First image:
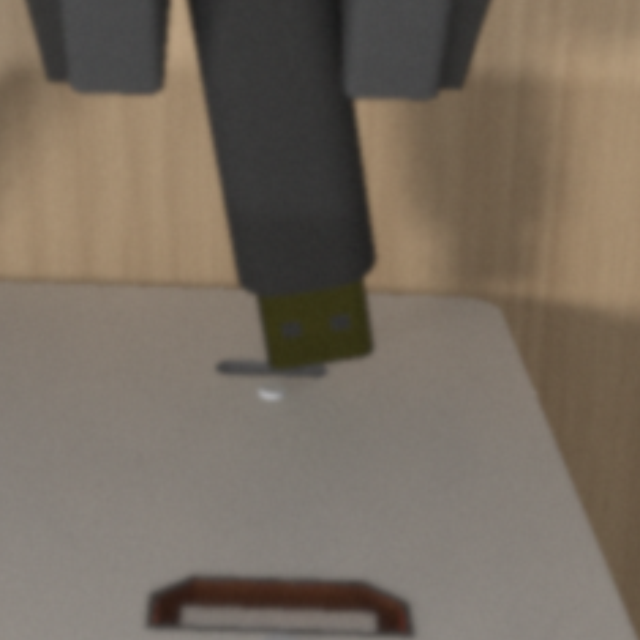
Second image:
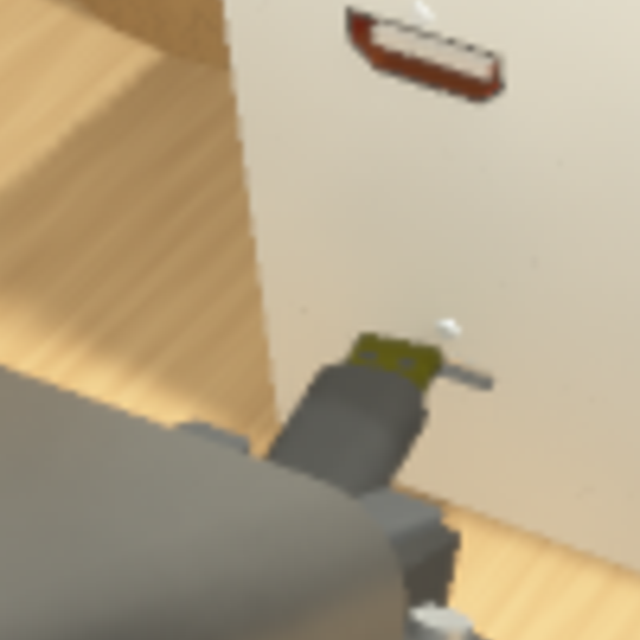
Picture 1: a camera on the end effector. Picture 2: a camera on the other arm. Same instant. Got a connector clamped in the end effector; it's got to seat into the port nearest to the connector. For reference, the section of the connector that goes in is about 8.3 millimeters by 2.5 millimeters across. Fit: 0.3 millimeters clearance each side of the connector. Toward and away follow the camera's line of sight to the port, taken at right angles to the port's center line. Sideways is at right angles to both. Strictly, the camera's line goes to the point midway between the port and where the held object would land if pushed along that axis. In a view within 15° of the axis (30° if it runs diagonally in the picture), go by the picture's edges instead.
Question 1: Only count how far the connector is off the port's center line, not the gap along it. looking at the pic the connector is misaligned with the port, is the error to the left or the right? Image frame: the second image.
to the left

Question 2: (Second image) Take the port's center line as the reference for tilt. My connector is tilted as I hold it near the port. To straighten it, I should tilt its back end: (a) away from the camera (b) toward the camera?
a

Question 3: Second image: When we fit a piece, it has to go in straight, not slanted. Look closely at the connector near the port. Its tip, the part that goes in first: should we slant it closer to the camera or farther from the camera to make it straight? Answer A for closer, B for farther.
A

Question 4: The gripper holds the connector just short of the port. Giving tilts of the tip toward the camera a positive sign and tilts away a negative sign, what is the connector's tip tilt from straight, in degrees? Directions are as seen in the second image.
-7°

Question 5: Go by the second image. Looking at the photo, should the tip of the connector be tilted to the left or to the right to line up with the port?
To the right.

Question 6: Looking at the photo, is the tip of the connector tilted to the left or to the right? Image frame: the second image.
To the left.

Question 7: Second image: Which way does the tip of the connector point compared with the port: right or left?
Left
